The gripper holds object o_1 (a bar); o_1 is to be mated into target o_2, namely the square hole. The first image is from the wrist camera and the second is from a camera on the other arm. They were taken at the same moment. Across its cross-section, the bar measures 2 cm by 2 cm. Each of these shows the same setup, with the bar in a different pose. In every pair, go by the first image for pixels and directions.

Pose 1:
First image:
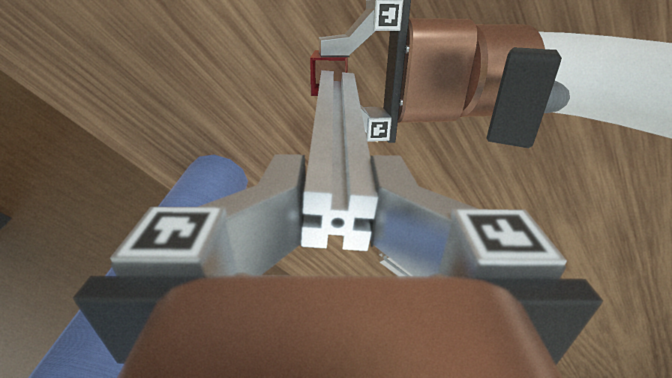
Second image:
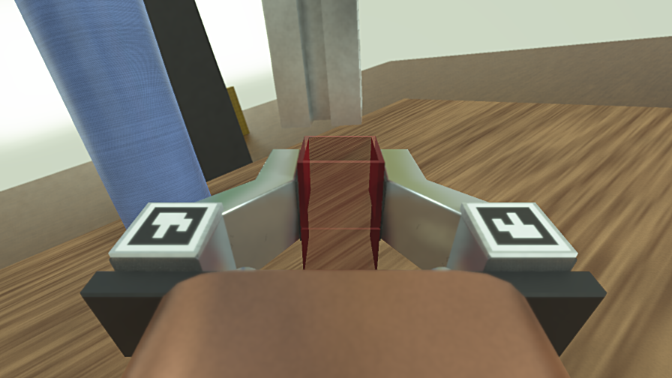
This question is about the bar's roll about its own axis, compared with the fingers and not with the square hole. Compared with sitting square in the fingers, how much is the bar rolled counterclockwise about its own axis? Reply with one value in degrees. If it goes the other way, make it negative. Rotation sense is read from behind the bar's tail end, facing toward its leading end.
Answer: -4.7

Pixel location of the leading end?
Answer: [336, 88]

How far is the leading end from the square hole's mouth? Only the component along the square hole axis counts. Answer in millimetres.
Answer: 11 mm

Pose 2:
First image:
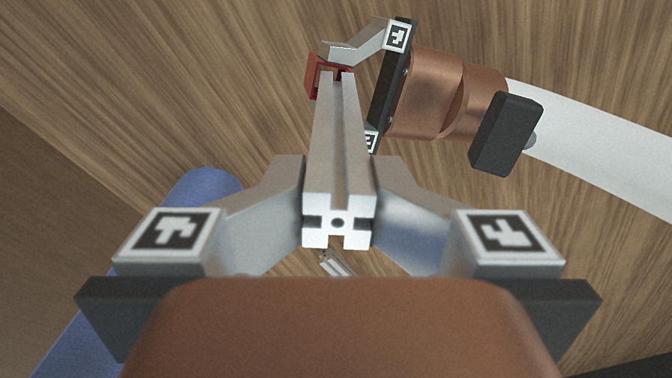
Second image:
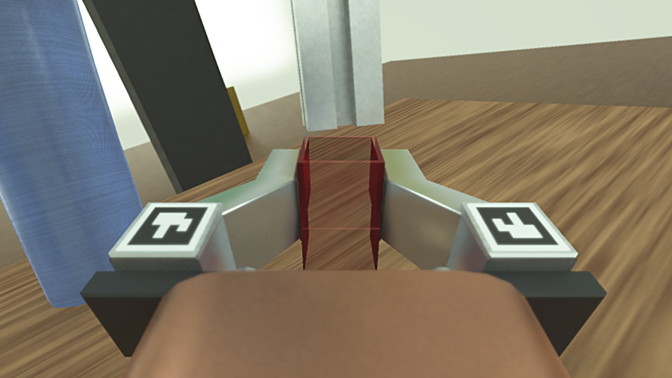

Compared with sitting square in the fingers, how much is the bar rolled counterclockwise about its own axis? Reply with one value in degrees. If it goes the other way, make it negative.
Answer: -3.0

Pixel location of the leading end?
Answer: [336, 88]

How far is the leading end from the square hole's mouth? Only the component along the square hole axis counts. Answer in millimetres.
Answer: 8 mm

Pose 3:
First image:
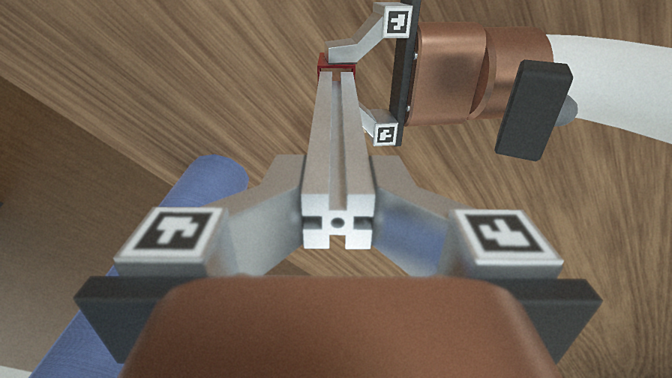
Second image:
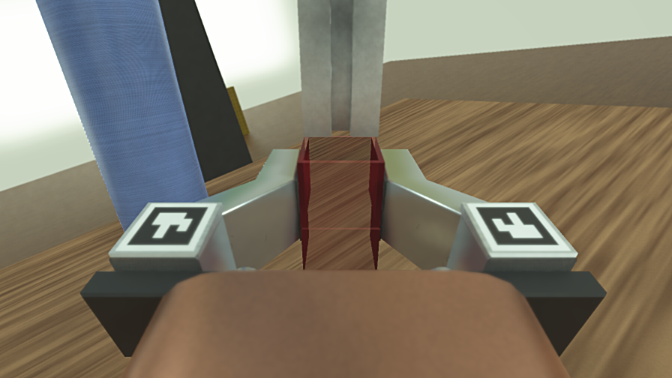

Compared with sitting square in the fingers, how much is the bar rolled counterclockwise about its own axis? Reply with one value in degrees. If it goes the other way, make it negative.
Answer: 0.0

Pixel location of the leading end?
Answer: [336, 88]

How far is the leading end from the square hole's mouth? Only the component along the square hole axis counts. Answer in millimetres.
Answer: 7 mm
